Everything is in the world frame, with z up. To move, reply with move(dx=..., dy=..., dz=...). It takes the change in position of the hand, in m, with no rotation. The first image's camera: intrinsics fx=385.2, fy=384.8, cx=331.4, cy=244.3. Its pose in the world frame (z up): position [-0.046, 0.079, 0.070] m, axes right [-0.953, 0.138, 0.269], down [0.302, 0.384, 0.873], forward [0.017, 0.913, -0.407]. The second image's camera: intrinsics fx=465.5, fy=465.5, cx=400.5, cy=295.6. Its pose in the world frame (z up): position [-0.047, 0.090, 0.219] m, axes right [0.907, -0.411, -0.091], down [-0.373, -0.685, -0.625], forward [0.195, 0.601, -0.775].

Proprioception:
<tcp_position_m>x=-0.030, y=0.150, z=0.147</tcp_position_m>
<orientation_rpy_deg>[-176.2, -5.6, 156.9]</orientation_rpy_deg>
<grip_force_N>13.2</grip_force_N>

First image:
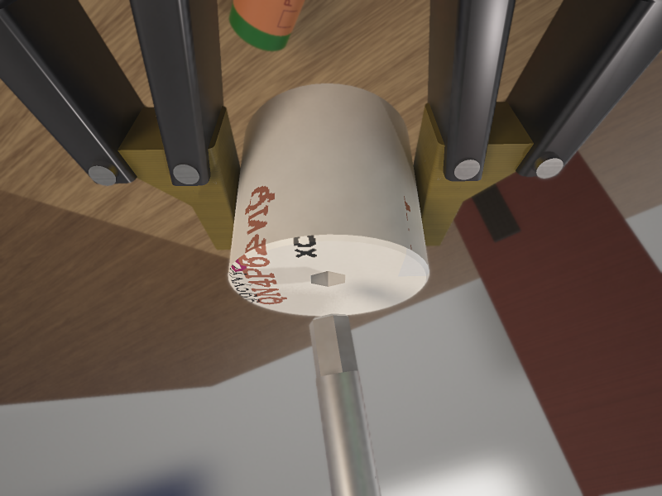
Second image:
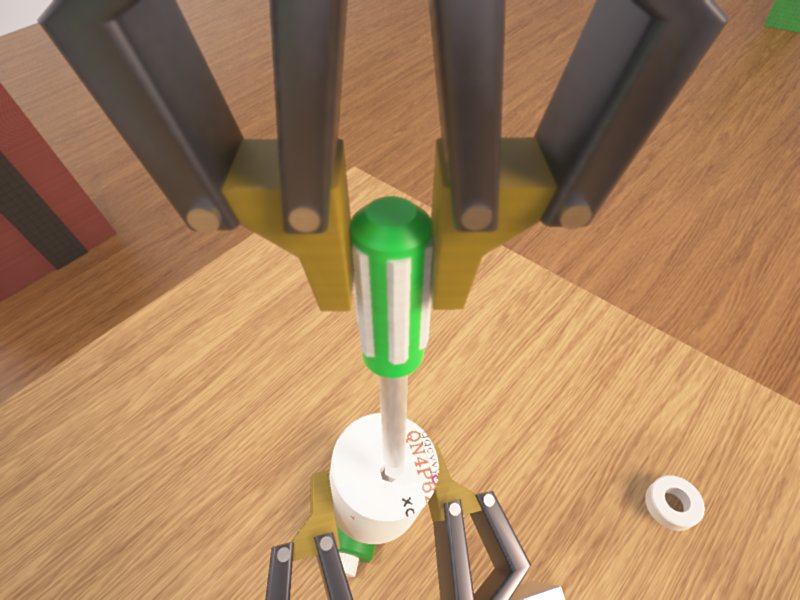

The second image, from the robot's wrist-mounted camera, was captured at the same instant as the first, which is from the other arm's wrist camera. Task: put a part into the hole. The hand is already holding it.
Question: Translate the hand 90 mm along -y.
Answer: move(dx=0.000, dy=-0.090, dz=0.000)

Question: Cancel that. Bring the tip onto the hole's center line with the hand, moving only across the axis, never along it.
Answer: move(dx=0.000, dy=0.002, dz=0.000)
